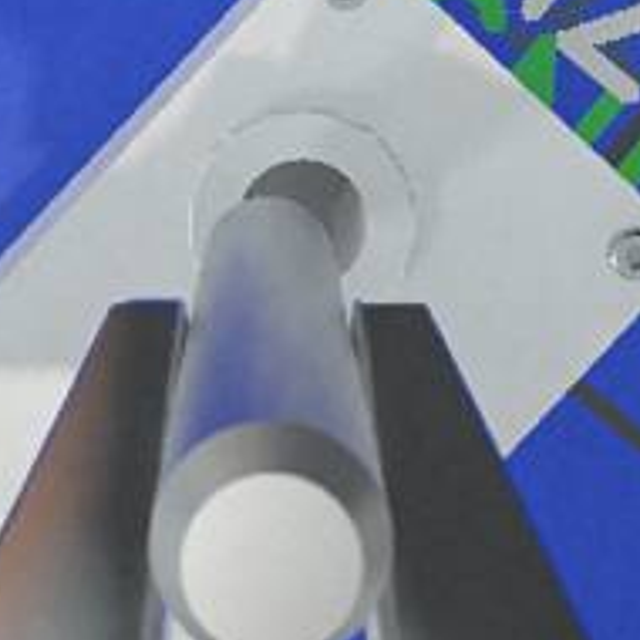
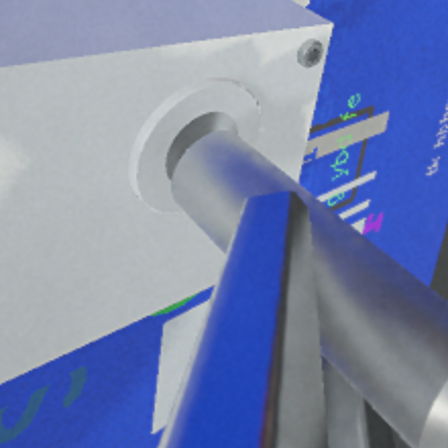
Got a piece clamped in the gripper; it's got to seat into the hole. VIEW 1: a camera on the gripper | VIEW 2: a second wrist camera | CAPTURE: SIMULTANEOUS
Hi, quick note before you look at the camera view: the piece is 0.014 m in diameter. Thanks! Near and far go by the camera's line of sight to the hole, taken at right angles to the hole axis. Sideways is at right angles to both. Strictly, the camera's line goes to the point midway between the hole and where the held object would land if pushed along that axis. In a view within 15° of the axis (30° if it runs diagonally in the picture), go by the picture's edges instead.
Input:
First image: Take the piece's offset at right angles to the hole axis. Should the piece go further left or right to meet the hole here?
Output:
right

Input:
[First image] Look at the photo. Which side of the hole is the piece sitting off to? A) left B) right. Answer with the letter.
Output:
A

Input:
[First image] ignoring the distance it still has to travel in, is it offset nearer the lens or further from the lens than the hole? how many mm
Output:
further from the lens, 1.5 mm

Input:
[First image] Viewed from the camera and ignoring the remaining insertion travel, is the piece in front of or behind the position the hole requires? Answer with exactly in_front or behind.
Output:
behind

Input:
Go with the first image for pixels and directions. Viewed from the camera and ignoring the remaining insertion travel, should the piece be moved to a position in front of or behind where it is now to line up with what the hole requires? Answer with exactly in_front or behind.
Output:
in_front

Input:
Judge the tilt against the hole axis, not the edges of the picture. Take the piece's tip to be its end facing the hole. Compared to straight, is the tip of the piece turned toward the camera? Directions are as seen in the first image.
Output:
No

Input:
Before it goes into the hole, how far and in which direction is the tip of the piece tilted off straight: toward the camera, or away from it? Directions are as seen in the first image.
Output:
2° away from the camera

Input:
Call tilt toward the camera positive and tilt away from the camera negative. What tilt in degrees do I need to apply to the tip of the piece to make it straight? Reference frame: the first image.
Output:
+2°
